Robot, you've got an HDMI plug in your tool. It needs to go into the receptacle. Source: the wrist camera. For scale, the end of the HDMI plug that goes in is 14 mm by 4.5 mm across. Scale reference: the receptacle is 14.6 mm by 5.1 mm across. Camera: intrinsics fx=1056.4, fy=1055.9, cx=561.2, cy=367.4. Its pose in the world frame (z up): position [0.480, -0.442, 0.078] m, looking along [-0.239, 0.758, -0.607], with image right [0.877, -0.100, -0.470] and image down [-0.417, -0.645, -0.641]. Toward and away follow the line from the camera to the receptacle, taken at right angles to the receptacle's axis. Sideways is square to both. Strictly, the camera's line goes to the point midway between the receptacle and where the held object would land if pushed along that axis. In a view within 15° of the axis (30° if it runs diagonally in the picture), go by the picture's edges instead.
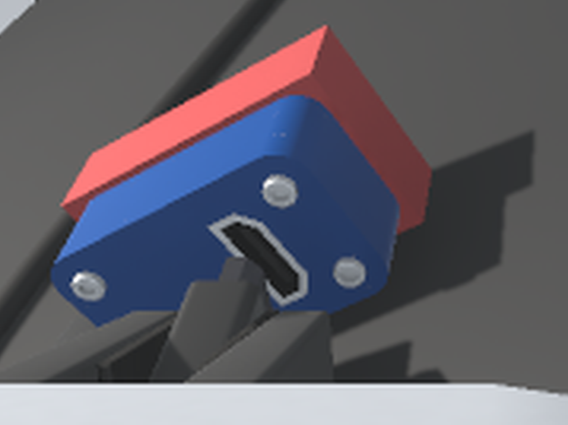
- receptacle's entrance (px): [265, 258]
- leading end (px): [254, 296]
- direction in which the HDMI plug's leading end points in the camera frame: [0.01, -0.68, 0.74]
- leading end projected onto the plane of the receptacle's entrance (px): [268, 254]
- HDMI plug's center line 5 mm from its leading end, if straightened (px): [246, 319]
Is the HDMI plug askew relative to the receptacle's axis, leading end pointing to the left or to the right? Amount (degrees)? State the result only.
0.7° right
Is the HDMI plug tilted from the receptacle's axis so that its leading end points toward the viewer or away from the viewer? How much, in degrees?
0.7° away
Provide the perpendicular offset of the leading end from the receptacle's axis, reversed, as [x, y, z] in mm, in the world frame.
[-0.8, 0.1, -0.4]
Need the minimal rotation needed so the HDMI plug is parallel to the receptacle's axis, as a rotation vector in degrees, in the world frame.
[1, 0, 0]
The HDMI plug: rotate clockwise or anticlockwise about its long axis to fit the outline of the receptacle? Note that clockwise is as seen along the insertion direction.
anticlockwise
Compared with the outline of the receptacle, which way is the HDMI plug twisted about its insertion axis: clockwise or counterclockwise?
It's twisted clockwise.
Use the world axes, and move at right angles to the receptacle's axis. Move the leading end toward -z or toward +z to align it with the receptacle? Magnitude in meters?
0.000 m
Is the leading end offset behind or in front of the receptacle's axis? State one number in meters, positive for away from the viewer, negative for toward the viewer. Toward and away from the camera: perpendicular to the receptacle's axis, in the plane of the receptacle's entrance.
-0.001
